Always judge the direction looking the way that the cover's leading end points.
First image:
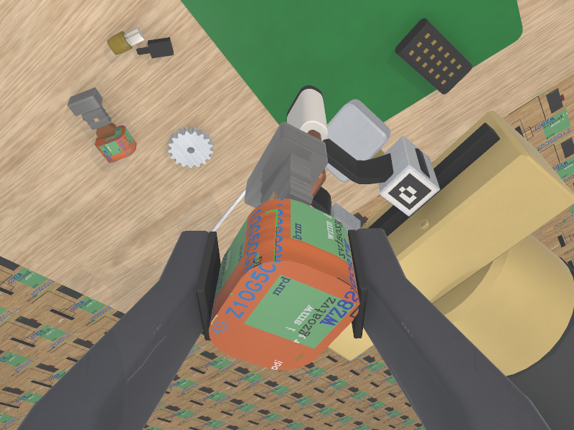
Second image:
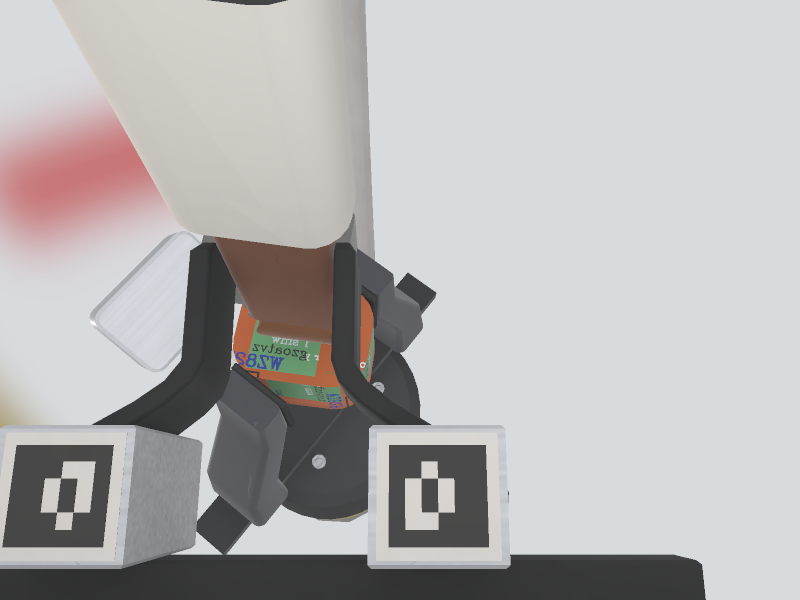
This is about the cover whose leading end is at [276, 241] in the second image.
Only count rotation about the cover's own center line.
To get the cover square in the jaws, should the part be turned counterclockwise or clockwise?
Counterclockwise
